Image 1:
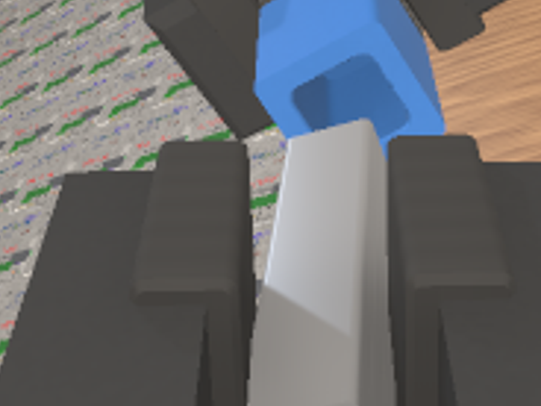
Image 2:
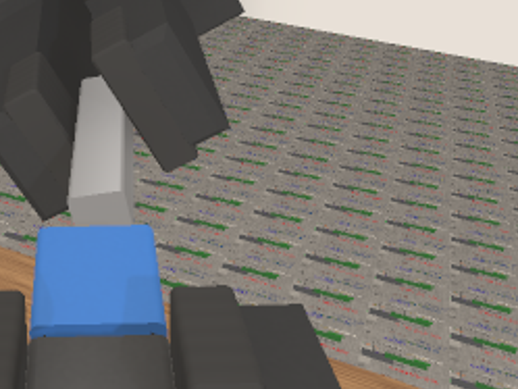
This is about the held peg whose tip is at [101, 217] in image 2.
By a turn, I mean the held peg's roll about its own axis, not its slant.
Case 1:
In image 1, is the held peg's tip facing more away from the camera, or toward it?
Away
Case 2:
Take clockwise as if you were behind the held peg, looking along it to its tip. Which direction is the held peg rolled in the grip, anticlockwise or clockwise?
Anticlockwise
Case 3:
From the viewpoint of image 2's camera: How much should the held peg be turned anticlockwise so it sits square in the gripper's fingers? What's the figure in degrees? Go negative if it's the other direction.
+18
